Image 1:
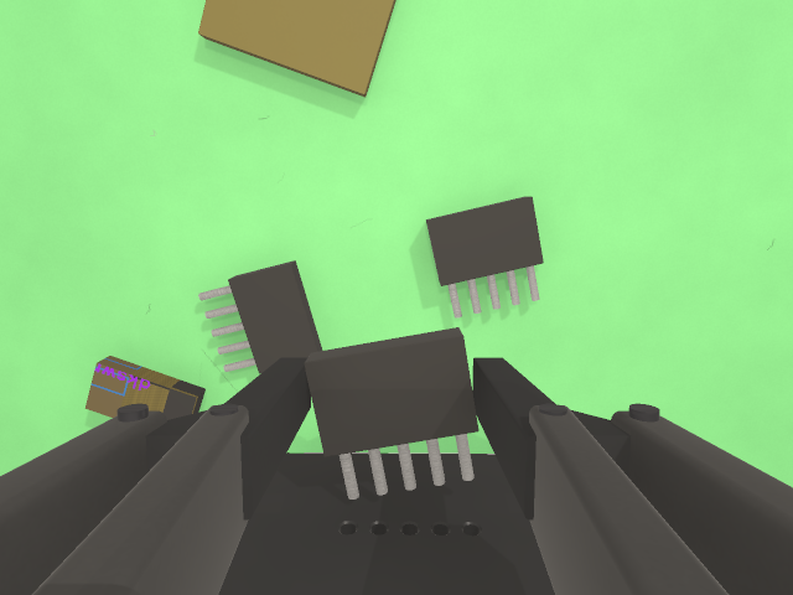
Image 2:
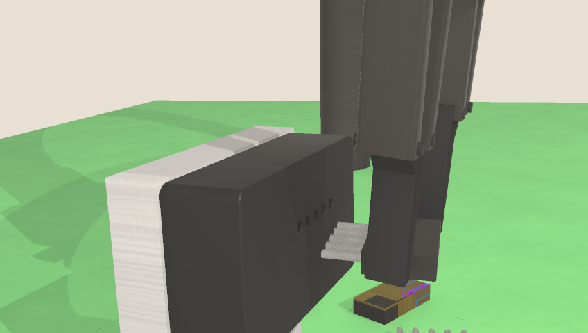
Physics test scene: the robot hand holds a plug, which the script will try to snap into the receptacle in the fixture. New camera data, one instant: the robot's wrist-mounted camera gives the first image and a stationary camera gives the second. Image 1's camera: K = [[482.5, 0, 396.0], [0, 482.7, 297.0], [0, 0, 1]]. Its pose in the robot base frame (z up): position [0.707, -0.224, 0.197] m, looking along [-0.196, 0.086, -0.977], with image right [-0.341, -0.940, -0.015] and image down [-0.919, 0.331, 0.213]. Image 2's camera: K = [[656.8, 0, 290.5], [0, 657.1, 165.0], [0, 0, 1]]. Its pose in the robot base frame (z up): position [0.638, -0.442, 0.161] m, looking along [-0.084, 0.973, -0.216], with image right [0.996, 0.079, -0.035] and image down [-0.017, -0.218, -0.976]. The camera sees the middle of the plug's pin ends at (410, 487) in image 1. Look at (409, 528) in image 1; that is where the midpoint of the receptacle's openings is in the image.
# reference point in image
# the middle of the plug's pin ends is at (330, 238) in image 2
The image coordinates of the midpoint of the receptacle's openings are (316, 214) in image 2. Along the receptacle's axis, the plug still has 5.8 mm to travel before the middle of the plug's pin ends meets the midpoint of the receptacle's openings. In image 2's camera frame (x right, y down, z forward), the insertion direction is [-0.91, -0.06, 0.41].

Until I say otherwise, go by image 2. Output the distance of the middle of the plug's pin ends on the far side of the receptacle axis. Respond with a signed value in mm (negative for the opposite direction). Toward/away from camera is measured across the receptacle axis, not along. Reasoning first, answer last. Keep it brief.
Image 2: leading end at (330, 238), receptacle at (316, 214)
Image 1: leading end at (410, 487), receptacle at (409, 528)
Let g be the gap along the axis, d the offset away from image 2's camera, and s the offset downward in image 2
s ≈ 8.7 mm
In image 2 it looks 6.3 mm out along the axis: 0.93 g + 0.37 d - 0.01 s = 6.3
In image 1 it looks 0.2 mm across the axis (right is positive): -0.95 d + 0.31 s = 0.2
Solving: g = 5.8 mm, d = 2.6 mm
So: 2.6
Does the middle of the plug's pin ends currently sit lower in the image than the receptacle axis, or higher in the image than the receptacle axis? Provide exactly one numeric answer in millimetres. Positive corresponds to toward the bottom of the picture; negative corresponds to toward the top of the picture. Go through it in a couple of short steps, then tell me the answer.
Leading end at (330, 238), receptacle at (316, 214)
Gap along the axis ≈ 5.8 mm
Pushed straight in, it lands at (316, 237)
Its miss has a component of 22.4 px toward the bottom of the picture
Scale that way ≈ 2.57 px/mm
Offset = 22.4 / 2.57 = 8.7 mm
So: 8.7
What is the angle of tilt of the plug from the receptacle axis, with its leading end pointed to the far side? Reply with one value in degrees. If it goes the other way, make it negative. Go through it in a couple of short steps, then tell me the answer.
If it were straight, the plug would be seen about 70° from end-on
It's seen about 80° from end-on
Its tail end leans 80 - 70 = 10° to the far side, so its leading end points to the near side
So: -10
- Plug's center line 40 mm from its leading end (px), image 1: (384, 348)
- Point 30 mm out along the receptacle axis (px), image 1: (410, 421)
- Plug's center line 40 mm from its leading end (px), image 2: (435, 248)
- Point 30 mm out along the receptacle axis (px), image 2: (391, 221)
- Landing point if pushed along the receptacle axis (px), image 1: (410, 505)
